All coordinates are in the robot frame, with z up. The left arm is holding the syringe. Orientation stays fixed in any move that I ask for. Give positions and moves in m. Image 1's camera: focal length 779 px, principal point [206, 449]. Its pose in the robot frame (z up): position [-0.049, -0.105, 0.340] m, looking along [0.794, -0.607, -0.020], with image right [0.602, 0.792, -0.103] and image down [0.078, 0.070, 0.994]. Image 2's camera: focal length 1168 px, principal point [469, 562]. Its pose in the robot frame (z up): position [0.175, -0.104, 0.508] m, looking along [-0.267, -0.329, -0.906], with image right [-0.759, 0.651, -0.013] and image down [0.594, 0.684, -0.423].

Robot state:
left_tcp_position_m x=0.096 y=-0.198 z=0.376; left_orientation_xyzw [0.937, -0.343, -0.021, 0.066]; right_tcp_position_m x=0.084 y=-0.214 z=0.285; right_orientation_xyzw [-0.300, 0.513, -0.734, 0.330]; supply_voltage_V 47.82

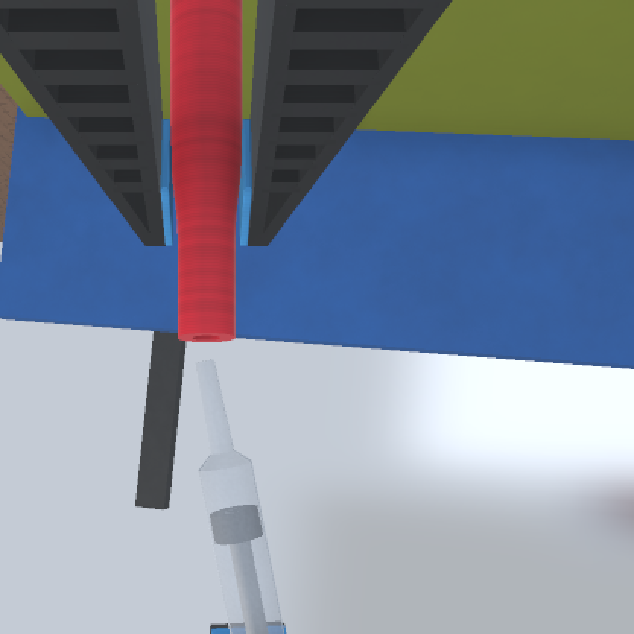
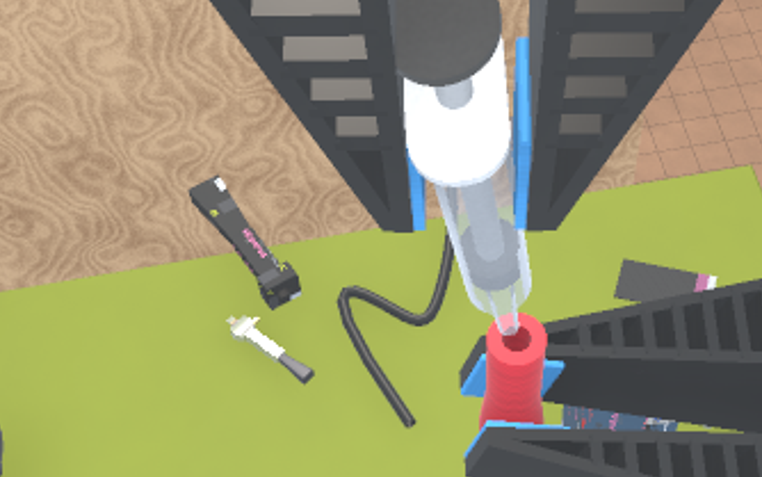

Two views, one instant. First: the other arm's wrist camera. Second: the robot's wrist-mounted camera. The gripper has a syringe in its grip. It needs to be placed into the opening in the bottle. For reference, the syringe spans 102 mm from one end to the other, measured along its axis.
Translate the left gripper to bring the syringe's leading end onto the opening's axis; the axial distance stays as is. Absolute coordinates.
x=0.095 y=-0.197 z=0.376
